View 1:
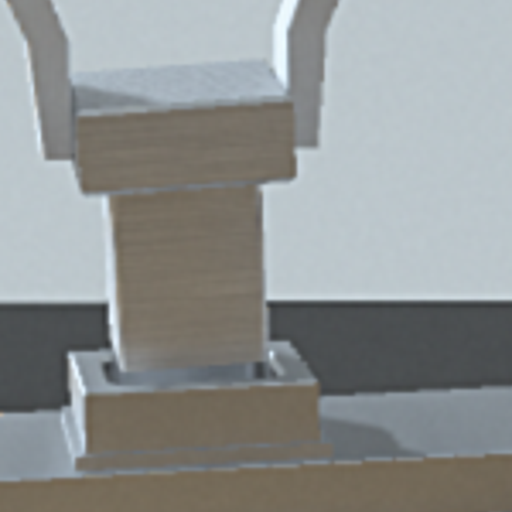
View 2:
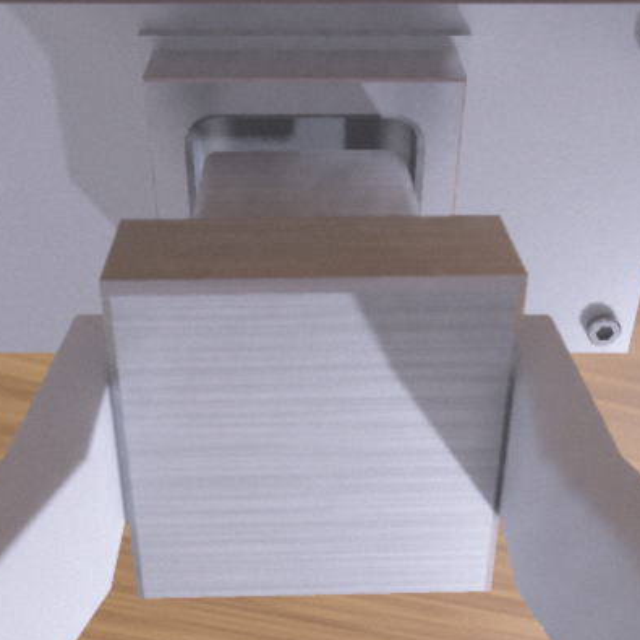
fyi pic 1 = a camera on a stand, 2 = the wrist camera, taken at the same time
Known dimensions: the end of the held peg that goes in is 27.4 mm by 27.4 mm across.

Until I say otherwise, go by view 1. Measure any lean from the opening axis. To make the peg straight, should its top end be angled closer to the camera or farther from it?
It should be angled farther from the camera.
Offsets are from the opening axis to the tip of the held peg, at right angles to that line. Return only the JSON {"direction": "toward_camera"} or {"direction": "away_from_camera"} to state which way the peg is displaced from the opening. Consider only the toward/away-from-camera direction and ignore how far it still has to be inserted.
{"direction": "away_from_camera"}
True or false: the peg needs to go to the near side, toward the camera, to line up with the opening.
True
